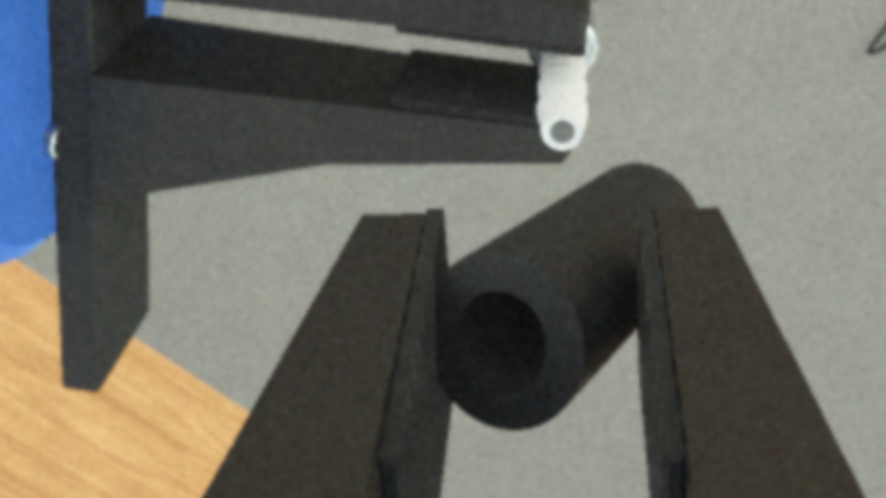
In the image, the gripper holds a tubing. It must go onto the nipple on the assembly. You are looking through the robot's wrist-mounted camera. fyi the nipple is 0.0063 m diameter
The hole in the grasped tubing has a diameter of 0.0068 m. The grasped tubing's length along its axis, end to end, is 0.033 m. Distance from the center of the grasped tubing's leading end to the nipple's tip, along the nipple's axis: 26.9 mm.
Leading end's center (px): [641, 226]
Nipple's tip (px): [562, 131]
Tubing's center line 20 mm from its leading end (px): [567, 286]
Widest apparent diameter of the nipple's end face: 41 px
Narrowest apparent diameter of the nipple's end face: 36 px
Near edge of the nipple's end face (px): [561, 113]
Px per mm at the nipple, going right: 8.3
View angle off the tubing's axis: 22.1°
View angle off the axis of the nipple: 29.7°
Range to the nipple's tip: 13.7 cm
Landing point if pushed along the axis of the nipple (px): [626, 93]
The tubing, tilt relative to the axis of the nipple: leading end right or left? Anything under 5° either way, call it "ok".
Right
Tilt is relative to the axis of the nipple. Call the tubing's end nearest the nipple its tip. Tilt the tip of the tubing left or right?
Left
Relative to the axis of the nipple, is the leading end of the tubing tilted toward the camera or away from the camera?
Away
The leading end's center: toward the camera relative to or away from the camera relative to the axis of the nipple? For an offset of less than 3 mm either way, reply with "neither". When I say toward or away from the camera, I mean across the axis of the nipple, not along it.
Toward
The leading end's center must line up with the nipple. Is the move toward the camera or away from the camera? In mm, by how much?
Away, 5 mm
